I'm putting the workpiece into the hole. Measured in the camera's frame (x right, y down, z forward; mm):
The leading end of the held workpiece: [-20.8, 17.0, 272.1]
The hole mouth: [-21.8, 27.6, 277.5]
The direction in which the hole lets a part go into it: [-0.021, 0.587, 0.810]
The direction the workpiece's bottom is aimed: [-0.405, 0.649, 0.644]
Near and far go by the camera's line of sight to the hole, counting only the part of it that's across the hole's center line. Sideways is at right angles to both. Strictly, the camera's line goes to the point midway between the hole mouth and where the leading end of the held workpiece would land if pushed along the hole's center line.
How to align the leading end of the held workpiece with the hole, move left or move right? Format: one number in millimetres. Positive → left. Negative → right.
+1.4
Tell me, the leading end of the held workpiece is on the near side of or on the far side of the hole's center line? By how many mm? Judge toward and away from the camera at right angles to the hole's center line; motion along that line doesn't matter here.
5.4 mm to the far side
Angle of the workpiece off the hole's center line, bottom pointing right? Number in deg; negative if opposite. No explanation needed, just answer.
-24
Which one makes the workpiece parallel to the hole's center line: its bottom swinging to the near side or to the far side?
Far side
